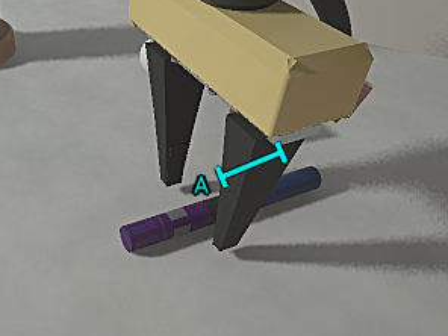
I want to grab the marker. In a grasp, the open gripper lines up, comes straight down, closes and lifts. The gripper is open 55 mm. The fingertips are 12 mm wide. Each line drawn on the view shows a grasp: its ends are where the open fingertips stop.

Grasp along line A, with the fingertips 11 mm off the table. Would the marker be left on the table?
Yes
